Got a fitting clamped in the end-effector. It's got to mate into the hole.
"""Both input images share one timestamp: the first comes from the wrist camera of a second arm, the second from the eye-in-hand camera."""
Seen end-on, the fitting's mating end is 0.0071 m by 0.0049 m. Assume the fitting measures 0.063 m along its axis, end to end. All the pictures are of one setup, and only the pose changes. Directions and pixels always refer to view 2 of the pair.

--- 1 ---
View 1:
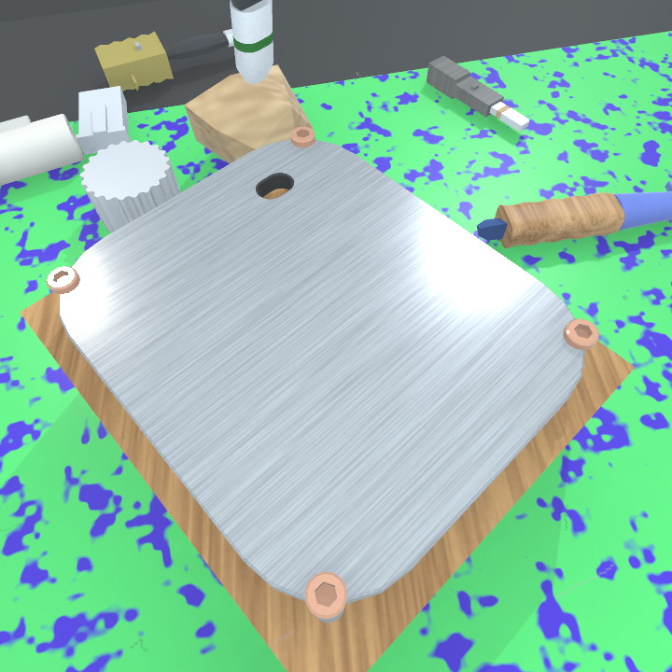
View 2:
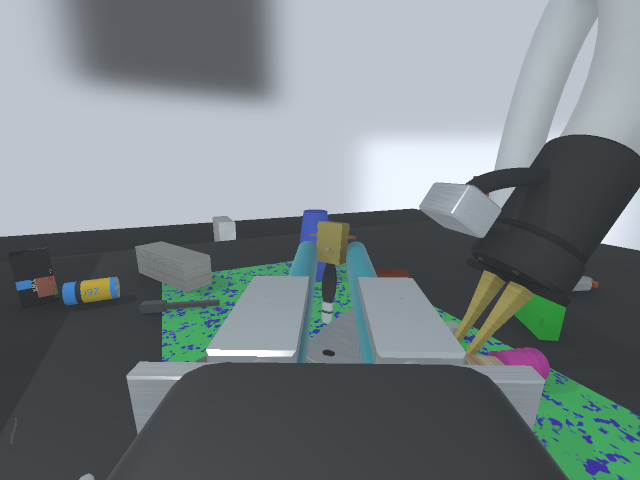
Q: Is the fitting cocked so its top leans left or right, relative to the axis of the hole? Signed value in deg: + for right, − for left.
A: 3

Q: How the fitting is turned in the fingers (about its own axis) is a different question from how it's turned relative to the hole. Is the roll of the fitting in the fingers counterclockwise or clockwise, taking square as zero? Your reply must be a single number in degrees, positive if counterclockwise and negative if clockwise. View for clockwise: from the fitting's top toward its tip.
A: -29

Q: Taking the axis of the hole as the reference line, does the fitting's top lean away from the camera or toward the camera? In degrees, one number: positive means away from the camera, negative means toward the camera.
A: 6

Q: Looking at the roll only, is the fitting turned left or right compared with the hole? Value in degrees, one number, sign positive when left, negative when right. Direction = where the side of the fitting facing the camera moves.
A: -3

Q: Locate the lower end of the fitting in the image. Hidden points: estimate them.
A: (326, 322)

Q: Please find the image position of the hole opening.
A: (328, 353)

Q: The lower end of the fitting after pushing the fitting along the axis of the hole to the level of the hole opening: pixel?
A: (325, 354)

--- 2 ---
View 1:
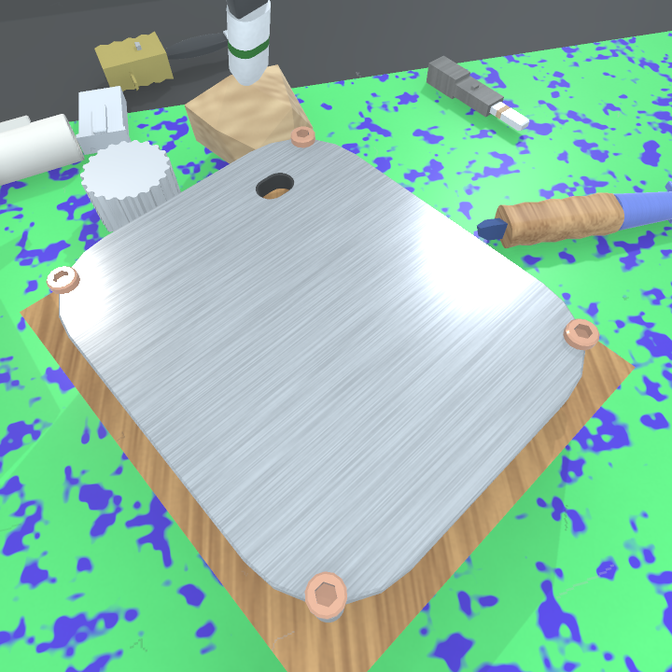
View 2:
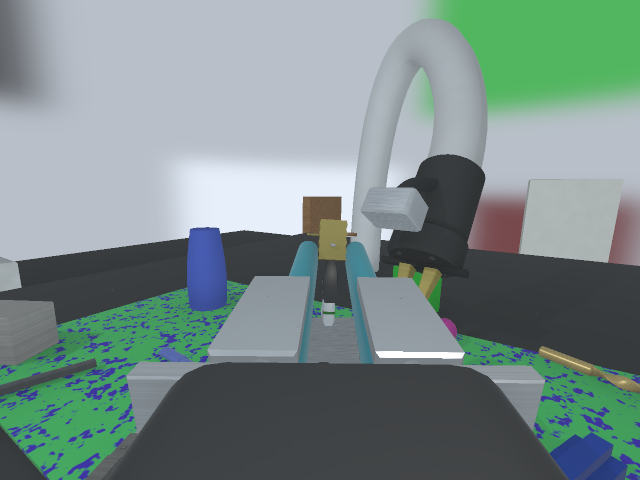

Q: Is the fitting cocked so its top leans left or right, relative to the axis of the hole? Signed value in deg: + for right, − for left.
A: 1

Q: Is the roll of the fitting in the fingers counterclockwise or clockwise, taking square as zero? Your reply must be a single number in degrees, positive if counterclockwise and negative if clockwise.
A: 5

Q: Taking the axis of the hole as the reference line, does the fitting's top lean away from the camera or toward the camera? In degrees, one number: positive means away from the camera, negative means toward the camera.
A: 16

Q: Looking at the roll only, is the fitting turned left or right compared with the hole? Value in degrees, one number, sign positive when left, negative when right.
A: -4

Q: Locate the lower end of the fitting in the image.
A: (328, 325)

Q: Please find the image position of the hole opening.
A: (323, 365)

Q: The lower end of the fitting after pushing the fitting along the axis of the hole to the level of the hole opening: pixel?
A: (327, 364)

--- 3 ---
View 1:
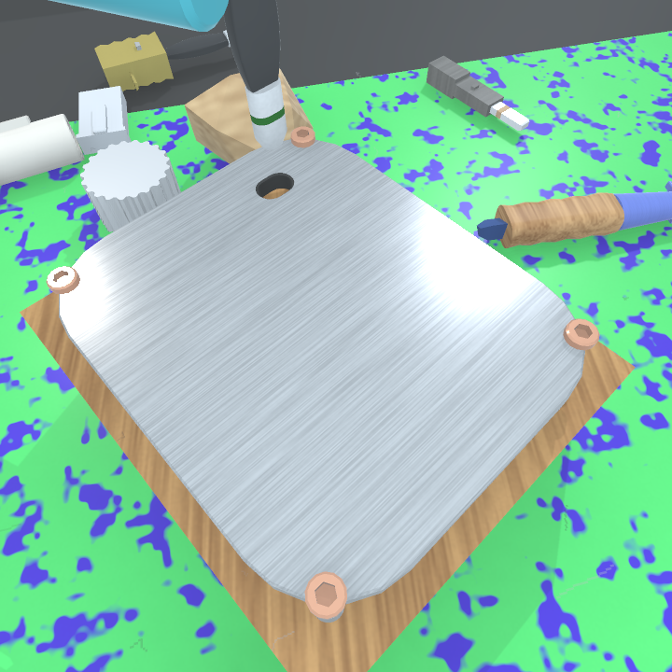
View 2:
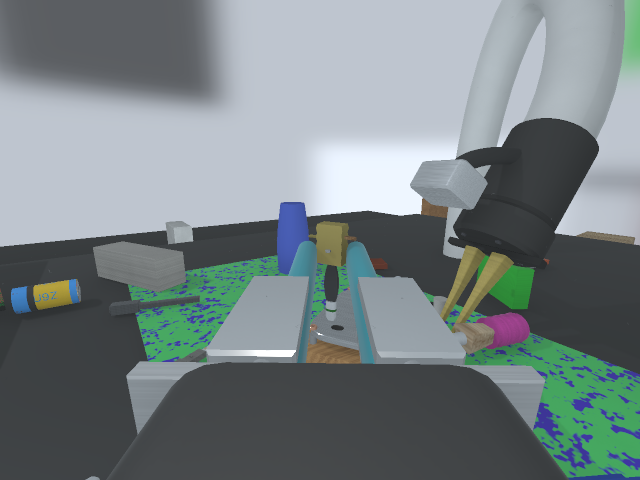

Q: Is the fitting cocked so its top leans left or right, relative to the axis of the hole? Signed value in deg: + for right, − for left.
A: 0

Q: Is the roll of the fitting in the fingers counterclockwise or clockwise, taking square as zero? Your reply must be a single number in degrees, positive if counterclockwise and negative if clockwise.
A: -25

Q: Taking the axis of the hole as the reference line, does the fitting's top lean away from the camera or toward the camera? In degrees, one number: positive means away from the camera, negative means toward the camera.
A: -1

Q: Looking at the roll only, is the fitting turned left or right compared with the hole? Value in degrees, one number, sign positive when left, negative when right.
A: 1

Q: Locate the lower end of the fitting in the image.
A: (330, 319)

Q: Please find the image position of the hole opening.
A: (337, 327)

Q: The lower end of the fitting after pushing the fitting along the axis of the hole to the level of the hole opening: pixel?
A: (330, 329)

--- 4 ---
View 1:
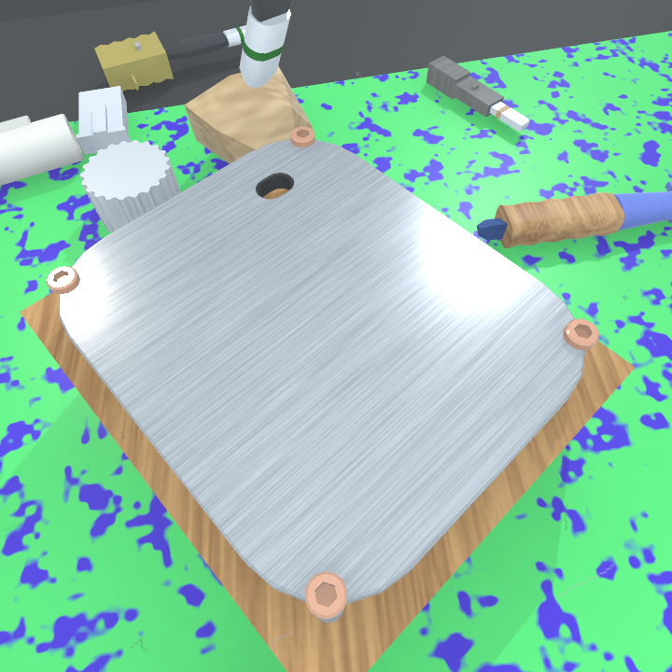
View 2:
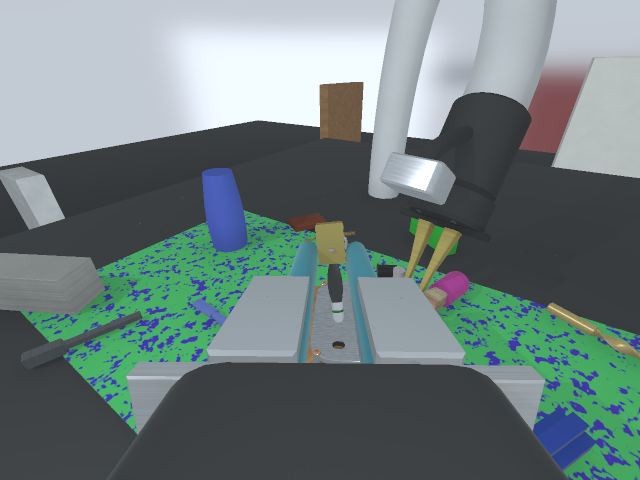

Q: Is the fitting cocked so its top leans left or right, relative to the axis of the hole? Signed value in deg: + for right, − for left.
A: -6

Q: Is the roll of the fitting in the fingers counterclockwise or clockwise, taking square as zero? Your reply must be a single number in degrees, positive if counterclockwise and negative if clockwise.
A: -2

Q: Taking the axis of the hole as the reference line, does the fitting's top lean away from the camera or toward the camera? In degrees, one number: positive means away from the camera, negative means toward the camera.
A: 19

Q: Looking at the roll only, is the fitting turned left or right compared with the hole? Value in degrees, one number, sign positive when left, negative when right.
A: -2

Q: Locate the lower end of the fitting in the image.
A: (338, 321)

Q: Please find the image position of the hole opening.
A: (338, 345)

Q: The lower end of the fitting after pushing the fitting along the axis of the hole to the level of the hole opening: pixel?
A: (338, 346)
